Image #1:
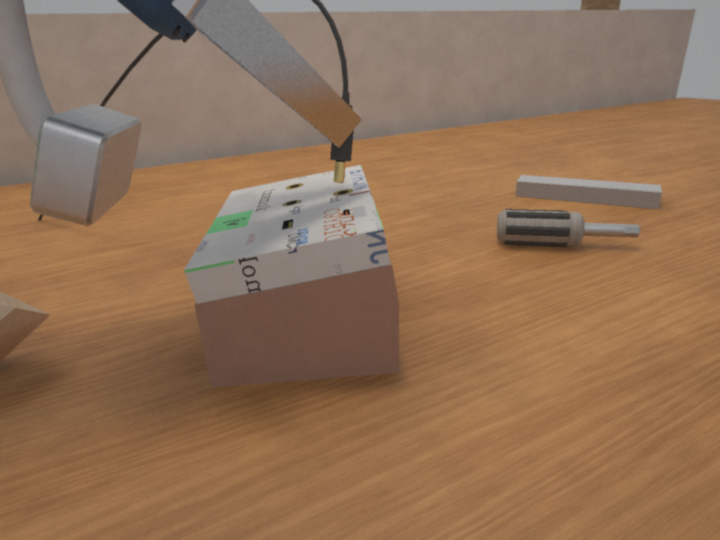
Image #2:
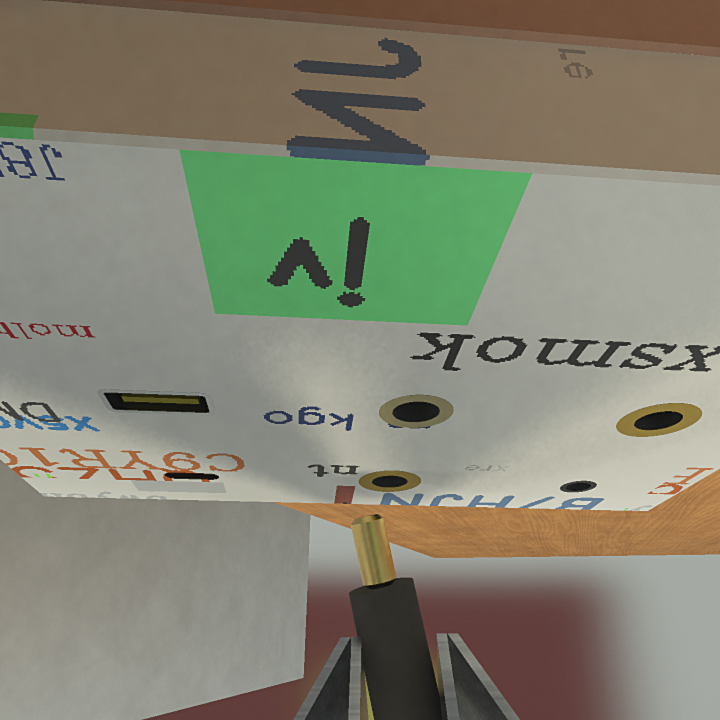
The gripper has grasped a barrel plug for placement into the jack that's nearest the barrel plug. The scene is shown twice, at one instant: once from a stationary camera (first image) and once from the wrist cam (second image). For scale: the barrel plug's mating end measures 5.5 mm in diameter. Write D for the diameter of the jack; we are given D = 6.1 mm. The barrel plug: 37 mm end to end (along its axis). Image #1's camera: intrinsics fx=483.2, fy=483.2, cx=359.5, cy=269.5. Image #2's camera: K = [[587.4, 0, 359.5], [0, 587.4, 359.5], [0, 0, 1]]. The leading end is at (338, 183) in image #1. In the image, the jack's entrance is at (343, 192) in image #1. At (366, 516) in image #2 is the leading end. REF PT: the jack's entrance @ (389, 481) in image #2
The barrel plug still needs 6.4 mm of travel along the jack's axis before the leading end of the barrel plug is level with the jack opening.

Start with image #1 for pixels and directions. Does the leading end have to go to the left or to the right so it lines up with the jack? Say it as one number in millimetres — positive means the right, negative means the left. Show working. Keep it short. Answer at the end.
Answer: Leading end at (338, 183), jack at (343, 192)
Gap along the axis ≈ 6.4 mm
Pushed straight in, it lands at (341, 195)
Its miss has a component of 2.4 px to the left
Scale that way ≈ 1.96 px/mm
Offset = 2.4 / 1.96 = 1.2 mm
Answer: +1.2
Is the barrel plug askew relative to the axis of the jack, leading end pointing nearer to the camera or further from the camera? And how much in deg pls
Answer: nearer, 14 degrees
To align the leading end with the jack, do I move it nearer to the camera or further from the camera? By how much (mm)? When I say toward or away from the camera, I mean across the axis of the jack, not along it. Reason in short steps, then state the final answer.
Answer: Image #1: leading end at (338, 183), jack at (343, 192)
Image #2: leading end at (366, 516), jack at (389, 481)
Let g be the gap along the axis, d the offset away from image #1's camera, and s the offset to the right in image #1
s ≈ -1.2 mm
In image #1 it looks 5.0 mm out along the axis: 0.96 g + 0.27 d = 5.0
In image #2 it looks -4.0 mm across the axis (right is positive): 0.99 d - 0.12 s = -4.0
Solving: g = 6.4 mm, d = -4.2 mm
Answer: further, 4.2 mm
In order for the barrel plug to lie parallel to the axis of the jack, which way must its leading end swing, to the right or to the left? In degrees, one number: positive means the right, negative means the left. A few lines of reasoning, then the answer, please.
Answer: Leading end at (338, 183)
10 mm back along its center line: (340, 162)
If it were straight, that would be at (334, 163)
The difference has a component of 5.9 px to the right
At about 2.02 px/mm, that's 5.9 / 2.02 = 2.9 mm
Its rear end leans asin(2.9 / 10) = 17° that way, so its leading end points to the left
Answer: +17
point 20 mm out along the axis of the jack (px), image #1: (335, 153)
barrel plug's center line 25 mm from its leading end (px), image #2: (401, 680)
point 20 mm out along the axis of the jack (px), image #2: (393, 607)
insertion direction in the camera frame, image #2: [0.00, -0.86, 0.52]
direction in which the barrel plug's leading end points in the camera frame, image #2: [-0.21, -0.95, 0.22]
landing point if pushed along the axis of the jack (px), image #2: (365, 478)
